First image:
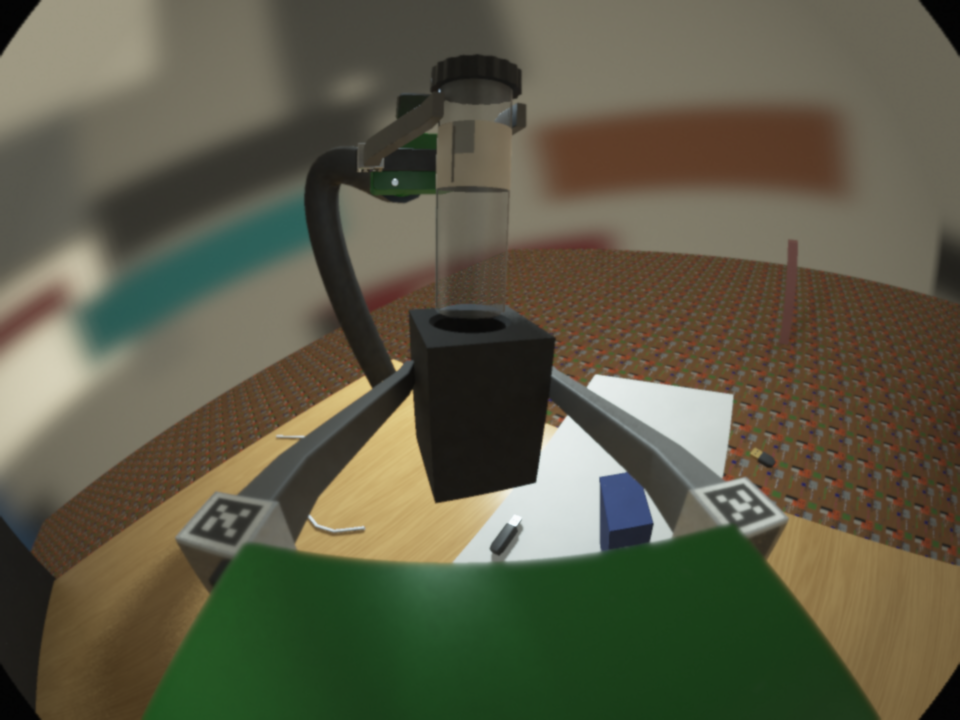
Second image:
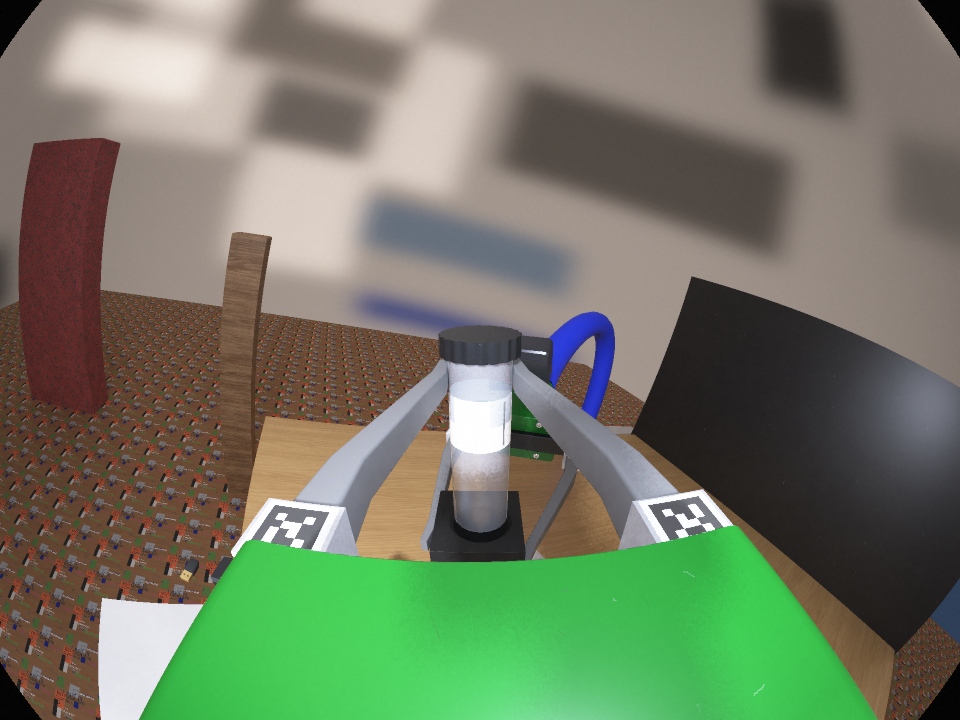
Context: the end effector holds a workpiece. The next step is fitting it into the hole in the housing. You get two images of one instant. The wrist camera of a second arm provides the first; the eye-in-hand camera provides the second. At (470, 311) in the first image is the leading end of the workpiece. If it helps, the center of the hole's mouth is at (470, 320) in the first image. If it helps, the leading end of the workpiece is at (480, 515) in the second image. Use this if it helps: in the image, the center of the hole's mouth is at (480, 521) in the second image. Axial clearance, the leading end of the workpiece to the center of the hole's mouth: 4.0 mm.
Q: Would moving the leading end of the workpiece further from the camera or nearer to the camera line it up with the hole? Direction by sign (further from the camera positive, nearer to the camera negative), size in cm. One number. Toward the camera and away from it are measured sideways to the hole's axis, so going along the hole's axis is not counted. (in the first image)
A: 0.0

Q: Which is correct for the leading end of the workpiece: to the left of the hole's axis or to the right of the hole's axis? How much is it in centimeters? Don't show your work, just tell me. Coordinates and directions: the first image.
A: 0.0 cm

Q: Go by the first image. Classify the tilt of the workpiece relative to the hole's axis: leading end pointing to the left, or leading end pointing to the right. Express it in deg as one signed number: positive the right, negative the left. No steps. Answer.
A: 0
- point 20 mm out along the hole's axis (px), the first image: (470, 273)
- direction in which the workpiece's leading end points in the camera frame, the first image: [-0.03, 0.92, 0.38]
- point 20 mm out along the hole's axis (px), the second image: (480, 493)
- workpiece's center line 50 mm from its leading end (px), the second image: (480, 438)
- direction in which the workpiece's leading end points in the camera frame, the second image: [0.00, 0.96, 0.28]
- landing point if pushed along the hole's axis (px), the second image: (480, 521)
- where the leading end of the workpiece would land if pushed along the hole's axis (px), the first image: (470, 320)
